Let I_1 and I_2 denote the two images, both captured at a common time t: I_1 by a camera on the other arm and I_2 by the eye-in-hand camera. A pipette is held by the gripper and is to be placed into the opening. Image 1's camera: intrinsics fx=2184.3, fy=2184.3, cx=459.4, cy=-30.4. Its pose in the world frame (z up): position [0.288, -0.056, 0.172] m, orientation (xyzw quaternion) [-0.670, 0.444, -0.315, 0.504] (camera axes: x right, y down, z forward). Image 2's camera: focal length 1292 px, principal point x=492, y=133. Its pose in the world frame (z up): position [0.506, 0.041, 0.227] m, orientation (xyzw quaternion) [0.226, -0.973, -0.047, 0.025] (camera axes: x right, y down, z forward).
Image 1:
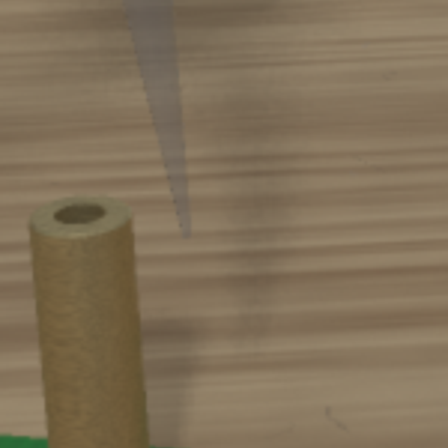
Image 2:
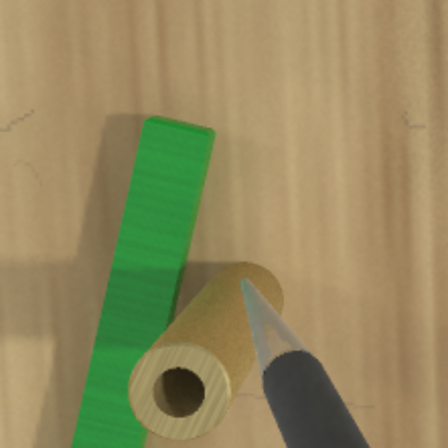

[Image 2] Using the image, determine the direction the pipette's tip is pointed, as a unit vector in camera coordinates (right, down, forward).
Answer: [-0.31, -0.14, 0.94]
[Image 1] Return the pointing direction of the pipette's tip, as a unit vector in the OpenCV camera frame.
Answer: [0.06, 0.83, 0.55]
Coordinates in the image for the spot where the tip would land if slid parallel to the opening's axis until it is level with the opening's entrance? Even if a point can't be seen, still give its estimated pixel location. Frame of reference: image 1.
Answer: x=187, y=237
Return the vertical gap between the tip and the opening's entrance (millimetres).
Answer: 0.3
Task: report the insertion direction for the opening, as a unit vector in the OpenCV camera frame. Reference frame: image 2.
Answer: [-0.03, -0.10, 0.99]
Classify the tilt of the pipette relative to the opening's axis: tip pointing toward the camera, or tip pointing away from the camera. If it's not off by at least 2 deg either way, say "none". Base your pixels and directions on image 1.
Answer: Away
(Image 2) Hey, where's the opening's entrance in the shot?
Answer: x=179, y=392
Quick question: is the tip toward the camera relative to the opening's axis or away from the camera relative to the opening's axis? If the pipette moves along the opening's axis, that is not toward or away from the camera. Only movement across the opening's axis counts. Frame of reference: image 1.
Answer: Toward
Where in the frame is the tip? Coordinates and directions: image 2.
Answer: x=245, y=282
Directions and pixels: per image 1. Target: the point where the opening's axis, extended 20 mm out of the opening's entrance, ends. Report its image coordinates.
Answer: x=68, y=75
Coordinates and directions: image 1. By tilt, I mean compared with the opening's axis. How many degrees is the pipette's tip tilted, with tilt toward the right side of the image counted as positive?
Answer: 4.7°
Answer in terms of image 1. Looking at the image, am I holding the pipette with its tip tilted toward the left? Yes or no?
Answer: No
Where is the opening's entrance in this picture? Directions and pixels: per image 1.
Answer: x=80, y=214
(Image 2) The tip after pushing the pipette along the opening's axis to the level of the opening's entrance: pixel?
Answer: x=245, y=282
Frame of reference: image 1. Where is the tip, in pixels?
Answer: x=187, y=235
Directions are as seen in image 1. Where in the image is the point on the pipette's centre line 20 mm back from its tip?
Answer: x=167, y=114
